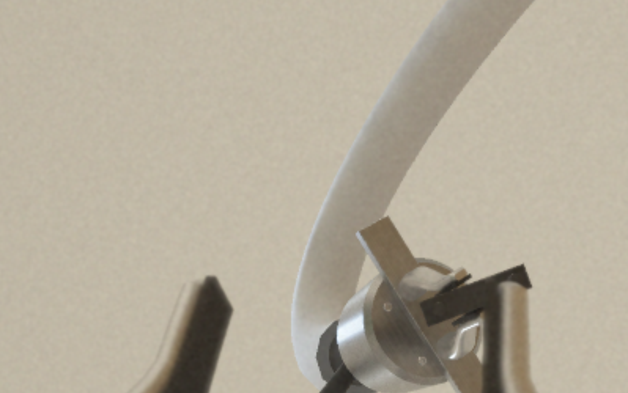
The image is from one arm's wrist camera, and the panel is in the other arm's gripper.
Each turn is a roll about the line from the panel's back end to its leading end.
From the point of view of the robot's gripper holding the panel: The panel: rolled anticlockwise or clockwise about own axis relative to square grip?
Anticlockwise
